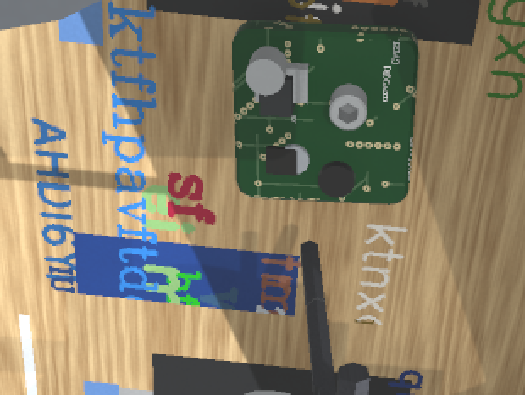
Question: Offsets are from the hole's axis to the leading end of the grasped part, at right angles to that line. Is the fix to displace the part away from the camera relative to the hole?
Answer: No
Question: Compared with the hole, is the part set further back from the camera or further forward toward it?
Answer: Further back
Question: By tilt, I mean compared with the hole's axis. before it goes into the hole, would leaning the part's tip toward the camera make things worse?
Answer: no
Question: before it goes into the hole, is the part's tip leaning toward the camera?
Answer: no
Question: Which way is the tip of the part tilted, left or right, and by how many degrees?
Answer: Left, 7 degrees
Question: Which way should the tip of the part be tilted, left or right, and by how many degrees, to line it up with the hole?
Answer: Right, 7 degrees
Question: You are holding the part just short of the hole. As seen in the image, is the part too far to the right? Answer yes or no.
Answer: No
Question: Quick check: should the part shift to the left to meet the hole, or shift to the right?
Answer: It should shift to the right.
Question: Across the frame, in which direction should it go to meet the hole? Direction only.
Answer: right
